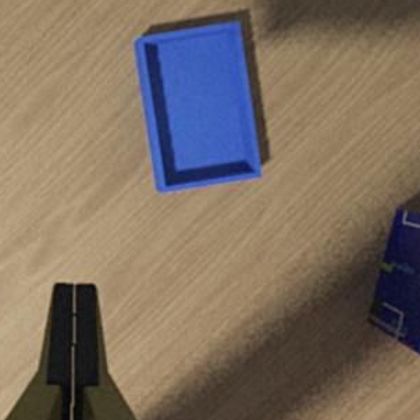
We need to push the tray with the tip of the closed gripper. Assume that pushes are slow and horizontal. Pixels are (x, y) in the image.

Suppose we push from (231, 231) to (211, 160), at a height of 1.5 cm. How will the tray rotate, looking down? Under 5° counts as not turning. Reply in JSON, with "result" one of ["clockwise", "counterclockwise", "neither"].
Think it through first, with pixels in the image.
In the image, it goes mostly up.
The center of mass is at (194, 109). Projected to the push's height, it's at (198, 108).
The push's line passes through the center of mass.
Pushing up, through the center of mass, slides it with almost no turn.
Answer: {"result": "neither"}
